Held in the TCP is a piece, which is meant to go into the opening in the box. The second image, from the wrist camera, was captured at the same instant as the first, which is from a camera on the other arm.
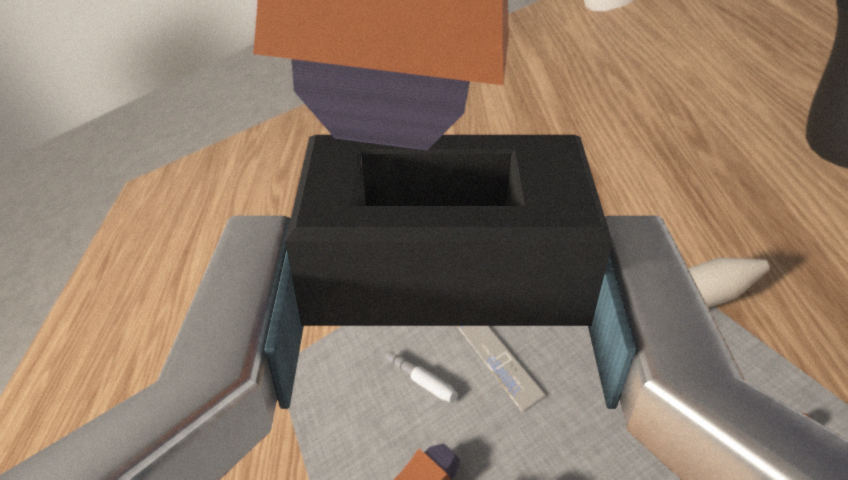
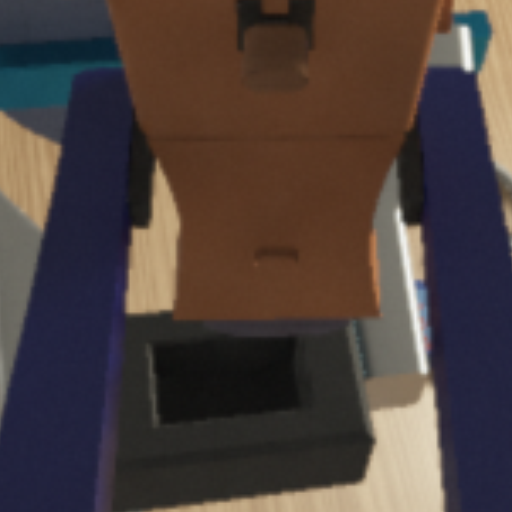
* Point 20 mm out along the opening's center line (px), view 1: (439, 24)
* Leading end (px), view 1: (384, 131)
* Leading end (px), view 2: (276, 317)
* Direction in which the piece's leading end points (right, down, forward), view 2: [-0.01, 0.65, 0.76]
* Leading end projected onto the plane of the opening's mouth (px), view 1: (387, 191)
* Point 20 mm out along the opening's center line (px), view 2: (235, 302)
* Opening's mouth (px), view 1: (437, 176)
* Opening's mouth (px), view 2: (230, 375)
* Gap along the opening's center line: 9 mm

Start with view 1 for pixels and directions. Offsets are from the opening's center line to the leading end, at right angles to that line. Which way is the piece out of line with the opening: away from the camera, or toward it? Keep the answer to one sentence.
It is out of line toward the camera.

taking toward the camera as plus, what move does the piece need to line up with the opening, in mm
-3 mm
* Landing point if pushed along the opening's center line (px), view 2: (273, 347)

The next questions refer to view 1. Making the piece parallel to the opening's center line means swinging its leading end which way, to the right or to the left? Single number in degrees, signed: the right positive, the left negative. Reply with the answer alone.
4

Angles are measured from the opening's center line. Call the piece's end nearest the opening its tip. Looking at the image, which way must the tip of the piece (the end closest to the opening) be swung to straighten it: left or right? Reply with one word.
right

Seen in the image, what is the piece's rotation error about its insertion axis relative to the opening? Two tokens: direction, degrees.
clockwise 8
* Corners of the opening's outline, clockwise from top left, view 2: (151, 345), (298, 328), (311, 406), (157, 424)
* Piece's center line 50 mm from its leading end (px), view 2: (275, 84)

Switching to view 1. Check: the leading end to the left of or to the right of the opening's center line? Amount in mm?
Left, 6 mm
